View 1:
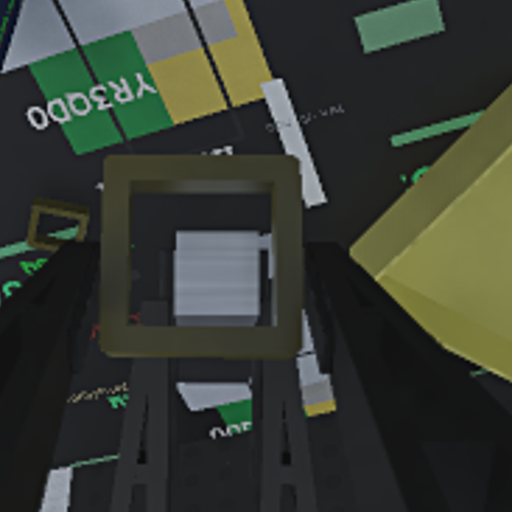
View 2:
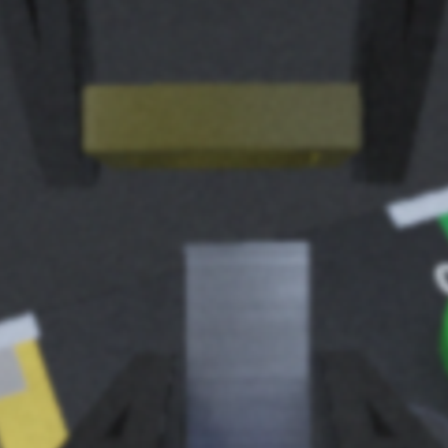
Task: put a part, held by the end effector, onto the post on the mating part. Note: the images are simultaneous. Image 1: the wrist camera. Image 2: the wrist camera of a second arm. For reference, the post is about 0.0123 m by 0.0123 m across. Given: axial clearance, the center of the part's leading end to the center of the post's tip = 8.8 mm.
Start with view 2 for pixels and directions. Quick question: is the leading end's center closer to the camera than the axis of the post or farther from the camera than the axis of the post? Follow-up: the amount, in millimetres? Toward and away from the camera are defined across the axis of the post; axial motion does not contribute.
Farther, 0.2 mm
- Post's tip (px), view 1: [217, 273]
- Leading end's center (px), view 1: [201, 261]
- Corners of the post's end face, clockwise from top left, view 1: [175, 231], [258, 232], [259, 315], [174, 314]
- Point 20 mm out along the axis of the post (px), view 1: [219, 246]
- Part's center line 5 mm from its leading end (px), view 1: [201, 254]
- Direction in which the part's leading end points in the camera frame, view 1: [0.01, 0.25, 0.97]
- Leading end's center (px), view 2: [224, 161]
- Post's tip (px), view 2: [246, 244]
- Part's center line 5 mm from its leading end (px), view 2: [223, 114]
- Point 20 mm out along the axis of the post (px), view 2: [244, 55]
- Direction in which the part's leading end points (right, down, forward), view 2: [0.01, 1.00, 0.04]
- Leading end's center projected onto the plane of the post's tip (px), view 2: [225, 244]
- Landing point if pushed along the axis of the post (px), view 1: [201, 272]
